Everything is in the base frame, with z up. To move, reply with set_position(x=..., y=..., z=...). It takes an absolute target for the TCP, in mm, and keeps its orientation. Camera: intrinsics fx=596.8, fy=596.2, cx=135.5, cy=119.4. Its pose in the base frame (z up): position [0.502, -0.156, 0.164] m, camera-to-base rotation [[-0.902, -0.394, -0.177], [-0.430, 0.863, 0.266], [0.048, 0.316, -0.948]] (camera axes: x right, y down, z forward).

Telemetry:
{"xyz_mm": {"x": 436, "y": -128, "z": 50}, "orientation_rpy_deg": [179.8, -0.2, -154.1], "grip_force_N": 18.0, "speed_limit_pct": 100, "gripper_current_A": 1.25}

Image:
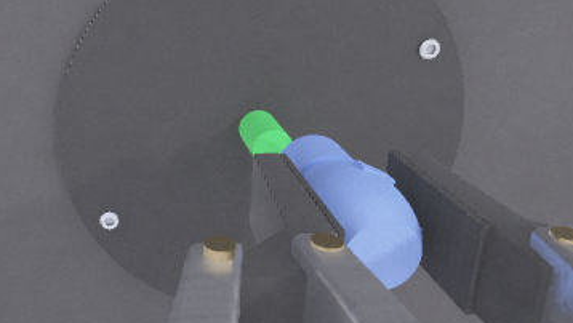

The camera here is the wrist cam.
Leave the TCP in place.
set_position(x=436, y=-128, z=50)
